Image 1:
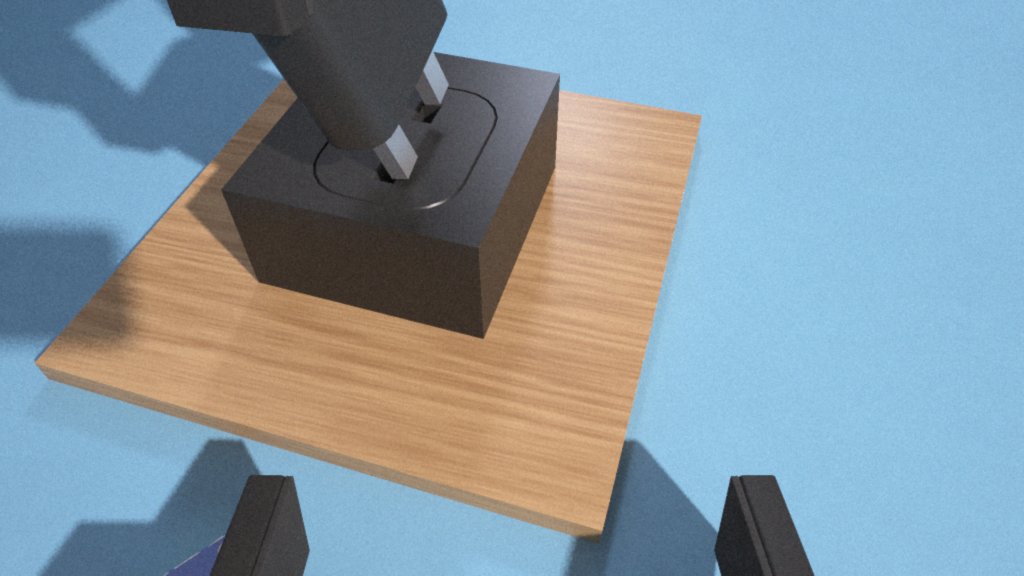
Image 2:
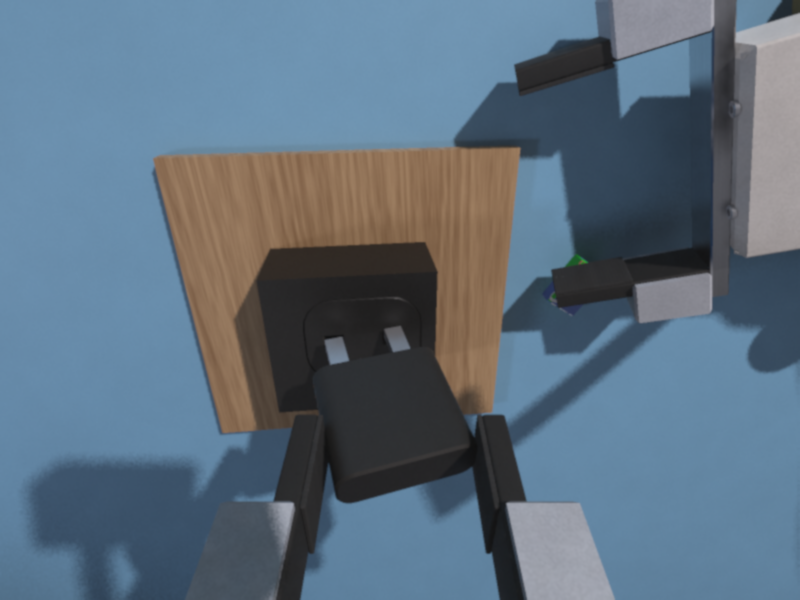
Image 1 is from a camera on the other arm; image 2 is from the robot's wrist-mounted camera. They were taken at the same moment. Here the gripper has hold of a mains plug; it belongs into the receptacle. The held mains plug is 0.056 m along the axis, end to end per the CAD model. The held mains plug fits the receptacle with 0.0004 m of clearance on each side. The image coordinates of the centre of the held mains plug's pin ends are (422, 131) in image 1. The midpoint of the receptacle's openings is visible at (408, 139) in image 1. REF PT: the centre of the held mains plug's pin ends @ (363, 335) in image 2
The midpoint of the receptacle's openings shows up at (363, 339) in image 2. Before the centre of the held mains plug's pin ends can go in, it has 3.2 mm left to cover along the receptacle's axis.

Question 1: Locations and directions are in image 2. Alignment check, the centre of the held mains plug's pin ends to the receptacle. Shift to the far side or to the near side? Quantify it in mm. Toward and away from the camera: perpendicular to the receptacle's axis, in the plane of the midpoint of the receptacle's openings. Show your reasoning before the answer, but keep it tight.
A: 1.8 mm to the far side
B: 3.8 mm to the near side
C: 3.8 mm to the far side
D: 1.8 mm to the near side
Image 2: tip at (363, 335), receptacle at (363, 339)
Image 1: tip at (422, 131), receptacle at (408, 139)
Let g be the gap along the axis, d the offset away from image 2's camera, and s the offset to the right in image 2
s ≈ -0.1 mm
In image 2 it looks -1.5 mm out along the axis: 0.53 g + 0.85 d = -1.5
In image 1 it looks 1.5 mm out along the axis: 0.79 g + 0.29 d - 0.54 s = 1.5
Solving: g = 3.2 mm, d = -3.8 mm
Answer: C
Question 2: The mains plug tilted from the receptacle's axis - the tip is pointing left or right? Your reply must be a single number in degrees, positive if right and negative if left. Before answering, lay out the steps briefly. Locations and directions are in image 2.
Tip at (363, 335)
50 mm back along its center line: (403, 455)
If it were straight, that would be at (367, 433)
The difference has a component of 35.3 px right
At about 3.58 px/mm, that's 35.3 / 3.58 = 9.9 mm
Its rear end leans asin(9.9 / 50) = 11° that way, so its tip points left
Answer: -11
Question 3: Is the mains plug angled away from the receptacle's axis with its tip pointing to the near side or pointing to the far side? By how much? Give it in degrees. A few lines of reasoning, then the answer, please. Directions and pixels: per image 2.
Tip at (363, 335)
50 mm back along its center line: (403, 455)
If it were straight, that would be at (367, 433)
The difference has a component of 30.9 px to the far side
At about 2.65 px/mm, that's 30.9 / 2.65 = 11.7 mm
Its rear end leans asin(11.7 / 50) = 14° that way, so its tip points to the near side
Answer: 14 deg to the near side
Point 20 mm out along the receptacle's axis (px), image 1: (397, 63)
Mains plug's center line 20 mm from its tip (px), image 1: (384, 63)
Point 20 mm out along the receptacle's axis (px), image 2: (365, 371)
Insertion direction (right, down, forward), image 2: [-0.10, -0.46, 0.88]
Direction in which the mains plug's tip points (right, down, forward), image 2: [-0.29, -0.63, 0.72]
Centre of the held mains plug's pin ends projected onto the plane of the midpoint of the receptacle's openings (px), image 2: (363, 331)
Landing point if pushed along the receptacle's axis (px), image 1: (423, 142)
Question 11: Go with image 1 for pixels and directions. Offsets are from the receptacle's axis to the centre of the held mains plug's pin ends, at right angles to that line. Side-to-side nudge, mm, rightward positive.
-3.4 mm
